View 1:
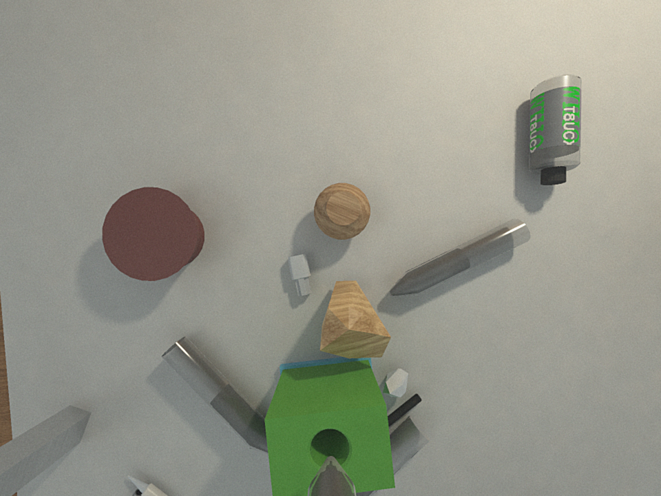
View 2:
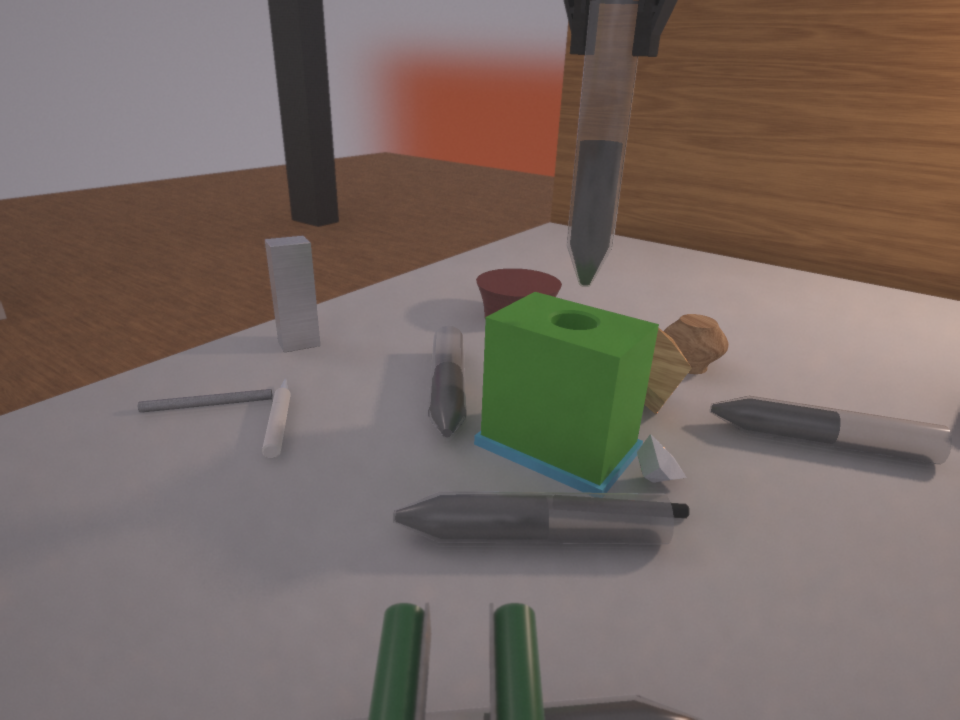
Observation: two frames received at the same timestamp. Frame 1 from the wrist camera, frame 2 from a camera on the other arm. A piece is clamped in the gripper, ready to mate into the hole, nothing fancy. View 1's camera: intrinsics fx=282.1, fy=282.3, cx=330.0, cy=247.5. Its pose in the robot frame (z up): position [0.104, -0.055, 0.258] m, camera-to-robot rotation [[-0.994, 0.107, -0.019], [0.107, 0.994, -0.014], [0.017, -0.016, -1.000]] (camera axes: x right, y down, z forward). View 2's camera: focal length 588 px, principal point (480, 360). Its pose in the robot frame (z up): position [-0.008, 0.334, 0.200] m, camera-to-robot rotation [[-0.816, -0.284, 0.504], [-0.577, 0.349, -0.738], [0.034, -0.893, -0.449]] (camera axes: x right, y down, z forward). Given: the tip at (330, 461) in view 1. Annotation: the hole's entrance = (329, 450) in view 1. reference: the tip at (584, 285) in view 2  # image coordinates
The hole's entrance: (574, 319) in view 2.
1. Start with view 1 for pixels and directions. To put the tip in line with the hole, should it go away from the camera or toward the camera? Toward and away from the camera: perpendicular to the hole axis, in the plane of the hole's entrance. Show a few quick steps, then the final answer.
View 1: tip at (330, 461), hole at (329, 450)
View 2: tip at (584, 285), hole at (574, 319)
Let g be the gap along the axis, d the offset away from view 1's camera, and s the offset to the right in view 1
s ≈ 0.4 mm
In view 1 it looks 5.0 mm out along the axis: 0.57 g + 0.82 d = 5.0
In view 2 it looks 18.4 mm out along the axis: 0.93 g - 0.33 d - 0.19 s = 18.4
Solving: g = 17.7 mm, d = -6.2 mm
=> Away
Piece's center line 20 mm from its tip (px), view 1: (331, 492)
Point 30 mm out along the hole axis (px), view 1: (330, 491)
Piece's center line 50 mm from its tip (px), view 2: (596, 187)
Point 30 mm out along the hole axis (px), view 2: (580, 265)
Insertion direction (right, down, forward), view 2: [-0.03, 0.89, 0.45]
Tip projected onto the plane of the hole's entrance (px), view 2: (581, 316)
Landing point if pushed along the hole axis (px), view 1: (330, 440)

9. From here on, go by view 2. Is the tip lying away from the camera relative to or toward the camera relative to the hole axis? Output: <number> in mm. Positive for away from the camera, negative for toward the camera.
+5.3

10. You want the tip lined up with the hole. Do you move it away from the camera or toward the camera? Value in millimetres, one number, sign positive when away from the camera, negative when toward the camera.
-5.3
